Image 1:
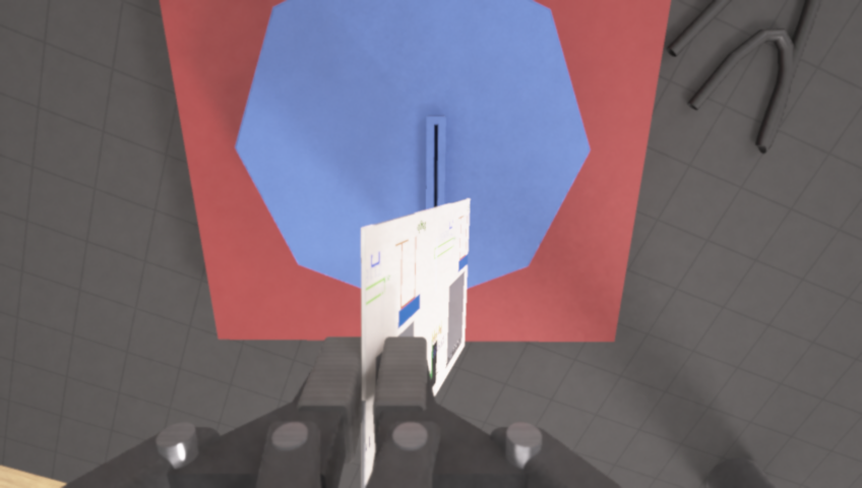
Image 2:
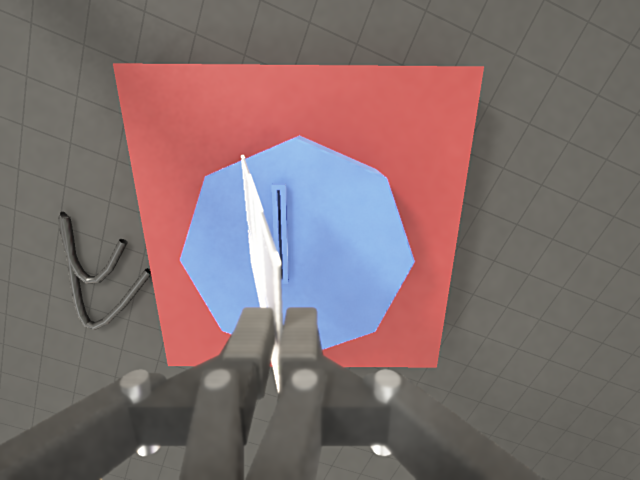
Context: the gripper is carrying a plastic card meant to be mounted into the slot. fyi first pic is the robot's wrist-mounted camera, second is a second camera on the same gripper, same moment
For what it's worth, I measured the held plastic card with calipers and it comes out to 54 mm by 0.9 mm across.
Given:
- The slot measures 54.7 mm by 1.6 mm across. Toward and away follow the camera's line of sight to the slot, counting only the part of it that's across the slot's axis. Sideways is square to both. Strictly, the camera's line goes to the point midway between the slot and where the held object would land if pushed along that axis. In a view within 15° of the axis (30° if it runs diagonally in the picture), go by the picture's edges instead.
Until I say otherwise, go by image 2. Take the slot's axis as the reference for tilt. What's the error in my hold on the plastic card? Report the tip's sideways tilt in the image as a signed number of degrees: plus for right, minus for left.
-19°
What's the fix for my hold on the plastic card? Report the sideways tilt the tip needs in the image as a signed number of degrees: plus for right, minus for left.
19°
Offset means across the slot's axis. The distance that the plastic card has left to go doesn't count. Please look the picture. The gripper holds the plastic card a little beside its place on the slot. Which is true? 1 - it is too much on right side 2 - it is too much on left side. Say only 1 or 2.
2
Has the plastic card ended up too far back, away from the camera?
No
